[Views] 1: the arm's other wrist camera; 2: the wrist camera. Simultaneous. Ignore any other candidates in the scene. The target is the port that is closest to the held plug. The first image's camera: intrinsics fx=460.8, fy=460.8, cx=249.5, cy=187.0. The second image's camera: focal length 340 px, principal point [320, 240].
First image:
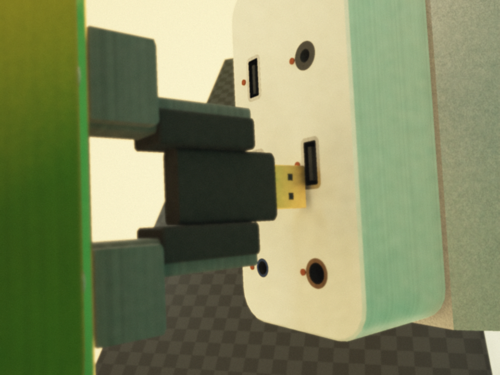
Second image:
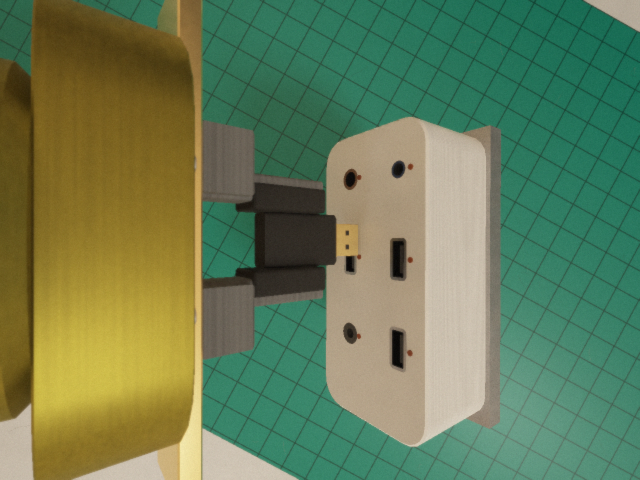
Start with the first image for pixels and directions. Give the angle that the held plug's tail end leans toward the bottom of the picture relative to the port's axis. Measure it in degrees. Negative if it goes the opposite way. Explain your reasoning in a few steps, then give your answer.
Leading end at [300, 187]
30 mm back along its center line: [211, 187]
If it were straight, that would be at [210, 187]
The difference has a component of 0.2 px toward the top of the picture
At about 4.03 px/mm, that's 0.2 / 4.03 = 0.0 mm
Its tail end leans asin(0.0 / 30) = 0° that way
Answer: 0
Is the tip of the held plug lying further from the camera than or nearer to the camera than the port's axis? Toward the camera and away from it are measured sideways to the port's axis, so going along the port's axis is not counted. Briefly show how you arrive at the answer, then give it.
The first image: leading end at [300, 187], port at [310, 163]
The second image: leading end at [354, 239], port at [350, 256]
Let g be the gap along the axis, d the offset away from the first image's camera, and s the offset downward in the first image
s ≈ 6.9 mm
In the first image it looks 2.6 mm out along the axis: 0.72 g + 0.69 d - 0.03 s = 2.6
In the second image it looks -1.9 mm out along the axis: 0.74 g - 0.66 d - 0.12 s = -1.9
Solving: g = 1.1 mm, d = 2.9 mm
Answer: Further
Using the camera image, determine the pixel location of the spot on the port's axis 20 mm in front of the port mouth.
[254, 160]
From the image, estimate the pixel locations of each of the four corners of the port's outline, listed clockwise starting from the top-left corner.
[303, 142], [315, 139], [318, 184], [305, 185]
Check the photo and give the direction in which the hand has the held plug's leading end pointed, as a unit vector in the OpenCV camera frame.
[0.80, 0.00, 0.60]
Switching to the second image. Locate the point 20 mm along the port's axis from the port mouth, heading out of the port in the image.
[309, 257]
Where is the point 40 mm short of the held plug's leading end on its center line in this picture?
[262, 239]
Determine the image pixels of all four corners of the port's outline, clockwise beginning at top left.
[346, 240], [354, 240], [354, 272], [346, 271]
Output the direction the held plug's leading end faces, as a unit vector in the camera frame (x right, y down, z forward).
[0.80, 0.00, 0.60]
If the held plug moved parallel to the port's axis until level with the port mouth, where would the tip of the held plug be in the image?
[356, 240]
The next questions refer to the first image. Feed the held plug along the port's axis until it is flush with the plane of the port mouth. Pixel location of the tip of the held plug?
[303, 187]
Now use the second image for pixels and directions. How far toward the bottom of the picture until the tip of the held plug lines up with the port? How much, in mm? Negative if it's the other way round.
6.5
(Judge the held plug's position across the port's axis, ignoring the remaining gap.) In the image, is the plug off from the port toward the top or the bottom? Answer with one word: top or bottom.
top
